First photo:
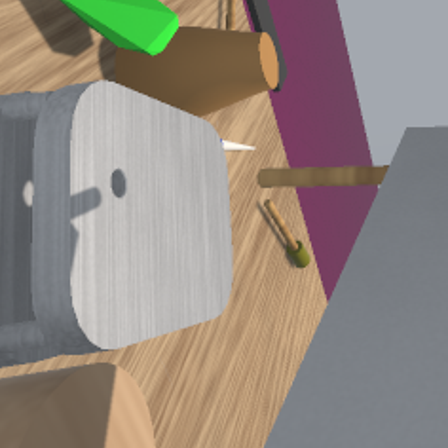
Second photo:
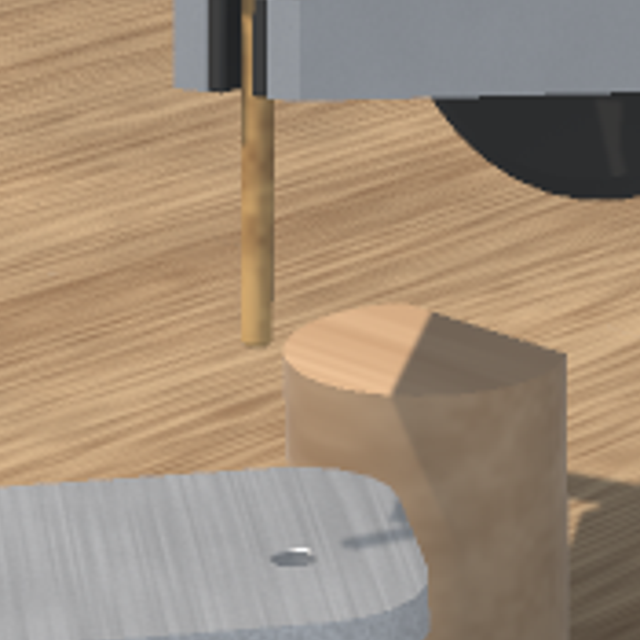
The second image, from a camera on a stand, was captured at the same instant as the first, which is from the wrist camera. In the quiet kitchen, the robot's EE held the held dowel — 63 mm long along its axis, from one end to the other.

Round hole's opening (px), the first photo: [119, 183]
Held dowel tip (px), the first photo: [259, 178]
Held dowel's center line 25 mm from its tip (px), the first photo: [374, 175]
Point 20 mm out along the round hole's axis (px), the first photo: [214, 168]
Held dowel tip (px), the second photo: [256, 345]
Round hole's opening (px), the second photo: [294, 557]
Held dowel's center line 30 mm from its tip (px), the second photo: [257, 110]
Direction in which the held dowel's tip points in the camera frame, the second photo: [-0.05, 0.98, 0.21]
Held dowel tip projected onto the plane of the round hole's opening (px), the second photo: [263, 551]
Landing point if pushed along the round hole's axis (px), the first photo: [128, 198]
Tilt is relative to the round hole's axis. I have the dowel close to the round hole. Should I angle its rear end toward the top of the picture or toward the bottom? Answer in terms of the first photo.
Top
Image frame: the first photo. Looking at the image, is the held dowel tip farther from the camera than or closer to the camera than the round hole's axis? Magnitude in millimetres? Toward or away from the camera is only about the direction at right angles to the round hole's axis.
Farther, 3 mm
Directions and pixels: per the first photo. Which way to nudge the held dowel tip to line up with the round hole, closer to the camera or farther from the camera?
Closer
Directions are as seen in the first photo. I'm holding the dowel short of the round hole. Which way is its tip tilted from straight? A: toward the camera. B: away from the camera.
B
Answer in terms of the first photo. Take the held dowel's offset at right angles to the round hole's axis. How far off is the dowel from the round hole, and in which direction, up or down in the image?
3 mm down
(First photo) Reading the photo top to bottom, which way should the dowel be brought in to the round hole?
Toward the top
